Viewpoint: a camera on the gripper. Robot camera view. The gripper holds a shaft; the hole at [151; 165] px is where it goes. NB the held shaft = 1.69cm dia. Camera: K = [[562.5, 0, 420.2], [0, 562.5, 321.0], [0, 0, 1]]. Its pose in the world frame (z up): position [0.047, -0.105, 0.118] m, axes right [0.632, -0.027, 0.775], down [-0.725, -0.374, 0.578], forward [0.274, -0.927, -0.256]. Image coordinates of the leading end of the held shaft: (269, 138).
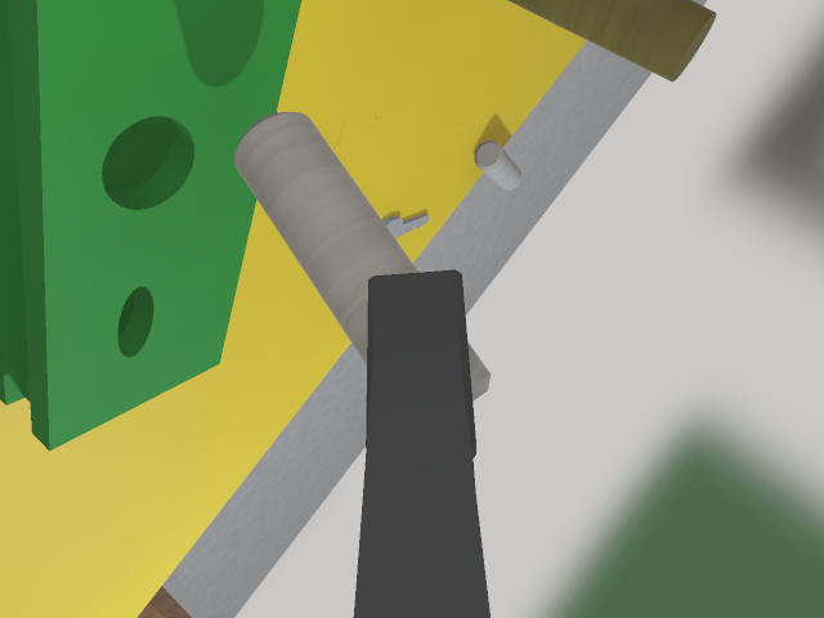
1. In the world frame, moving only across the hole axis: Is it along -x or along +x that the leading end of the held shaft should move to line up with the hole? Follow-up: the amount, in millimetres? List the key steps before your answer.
Move toward the bottom of the picture ≈ 17.3 mm, along [-0.95, -0.31, 0.00]
Move to the far side ≈ -7.2 mm, along [0.31, -0.95, 0.00]
x: 17.3 × -0.95 + -7.2 × 0.31 = -18.7 mm
So: 18.7 mm -x
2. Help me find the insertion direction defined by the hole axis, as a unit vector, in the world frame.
[0.00, 0.00, -1.00]
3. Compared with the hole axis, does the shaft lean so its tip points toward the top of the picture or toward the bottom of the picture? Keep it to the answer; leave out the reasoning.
up
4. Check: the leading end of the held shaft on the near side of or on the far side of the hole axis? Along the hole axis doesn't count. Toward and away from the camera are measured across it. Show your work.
Tip at (269, 138), hole at (151, 165)
Gap along the axis ≈ 11.8 mm
Pushed straight in, it lands at (227, 108)
Its miss has a component of 28.8 px to the far side
Scale that way ≈ 4.0 px/mm
Offset = 28.8 / 4.0 = 7.2 mm
So: far side
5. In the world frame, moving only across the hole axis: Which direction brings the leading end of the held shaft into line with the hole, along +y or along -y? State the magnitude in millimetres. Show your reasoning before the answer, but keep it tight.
Move toward the bottom of the picture ≈ 17.3 mm, along [-0.95, -0.31, 0.00]
Move to the far side ≈ -7.2 mm, along [0.31, -0.95, 0.00]
y: 17.3 × -0.31 + -7.2 × -0.95 = 1.5 mm
So: 1.5 mm +y
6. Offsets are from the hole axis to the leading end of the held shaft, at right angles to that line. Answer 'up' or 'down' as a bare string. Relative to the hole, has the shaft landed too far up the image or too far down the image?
up
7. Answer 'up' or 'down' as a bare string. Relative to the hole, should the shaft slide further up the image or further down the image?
down
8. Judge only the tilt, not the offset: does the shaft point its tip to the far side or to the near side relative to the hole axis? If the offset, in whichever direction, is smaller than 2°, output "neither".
near side
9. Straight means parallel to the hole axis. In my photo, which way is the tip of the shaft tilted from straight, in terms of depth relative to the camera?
Toward the camera
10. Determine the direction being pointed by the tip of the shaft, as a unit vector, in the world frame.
[0.28, 0.15, -0.95]
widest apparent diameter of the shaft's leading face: 67 px
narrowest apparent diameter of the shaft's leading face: 40 px
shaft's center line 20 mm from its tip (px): (325, 219)
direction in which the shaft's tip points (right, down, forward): [-0.56, -0.81, 0.18]
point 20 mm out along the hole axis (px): (225, 222)
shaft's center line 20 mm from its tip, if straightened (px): (347, 192)
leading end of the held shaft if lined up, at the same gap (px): (194, 198)
